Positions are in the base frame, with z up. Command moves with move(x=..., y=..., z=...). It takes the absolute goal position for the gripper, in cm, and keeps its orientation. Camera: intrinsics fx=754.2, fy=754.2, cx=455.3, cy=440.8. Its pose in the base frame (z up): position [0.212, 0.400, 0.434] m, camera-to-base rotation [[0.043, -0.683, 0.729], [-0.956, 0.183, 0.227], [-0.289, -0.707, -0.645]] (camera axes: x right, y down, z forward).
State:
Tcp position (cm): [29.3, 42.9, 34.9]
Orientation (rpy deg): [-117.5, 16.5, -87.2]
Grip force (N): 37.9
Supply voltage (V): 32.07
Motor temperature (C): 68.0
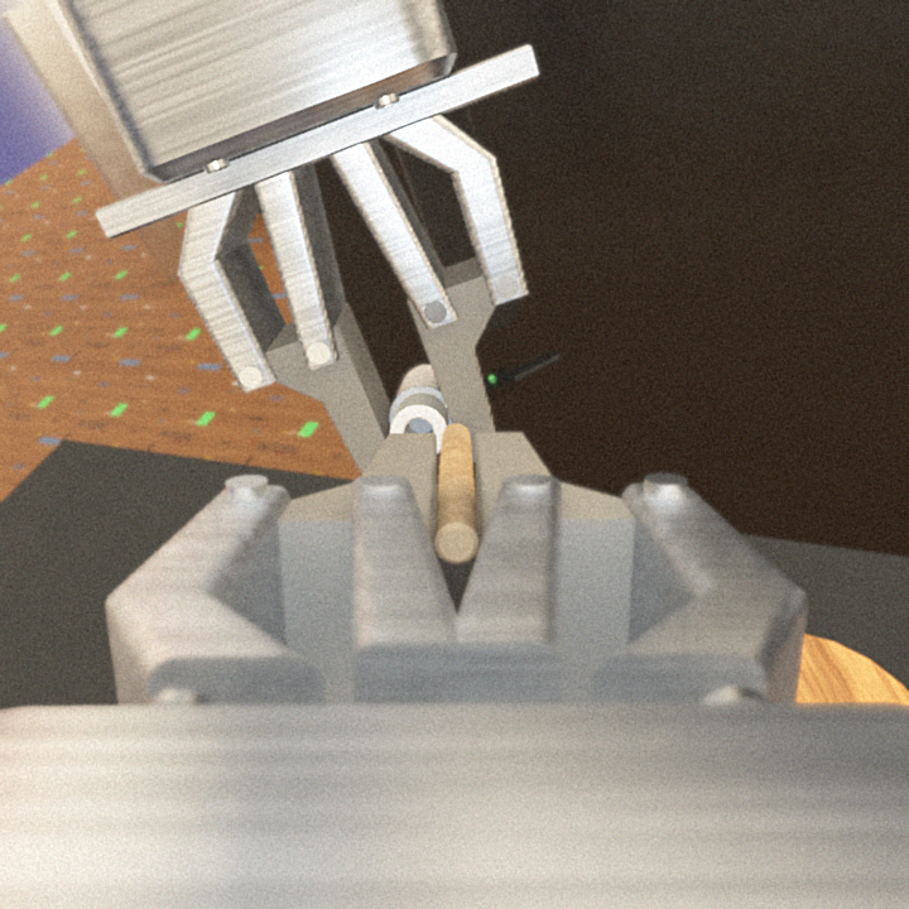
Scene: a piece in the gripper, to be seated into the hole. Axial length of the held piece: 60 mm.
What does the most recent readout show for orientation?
[-117.5, 16.5, -87.2]
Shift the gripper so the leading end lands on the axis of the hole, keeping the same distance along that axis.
move(x=29.3, y=43.6, z=35.2)
